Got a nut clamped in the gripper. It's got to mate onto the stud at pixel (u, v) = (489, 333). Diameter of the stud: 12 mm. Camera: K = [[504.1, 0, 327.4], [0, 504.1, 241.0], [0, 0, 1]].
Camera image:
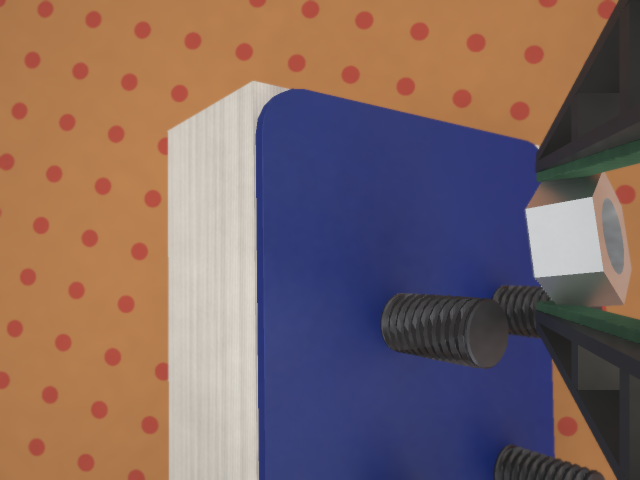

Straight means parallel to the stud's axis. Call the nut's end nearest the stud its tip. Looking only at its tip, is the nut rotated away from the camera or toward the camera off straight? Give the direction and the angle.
Toward the camera, 11°
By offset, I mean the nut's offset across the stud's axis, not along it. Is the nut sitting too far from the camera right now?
Yes
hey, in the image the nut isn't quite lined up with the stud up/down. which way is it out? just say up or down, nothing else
up
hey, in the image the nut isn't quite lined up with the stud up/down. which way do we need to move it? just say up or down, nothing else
down
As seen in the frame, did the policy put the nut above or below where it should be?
Above
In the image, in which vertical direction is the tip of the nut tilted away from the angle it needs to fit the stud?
Down
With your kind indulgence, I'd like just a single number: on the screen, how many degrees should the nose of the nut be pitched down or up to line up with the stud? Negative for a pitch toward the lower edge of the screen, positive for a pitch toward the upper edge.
+7°
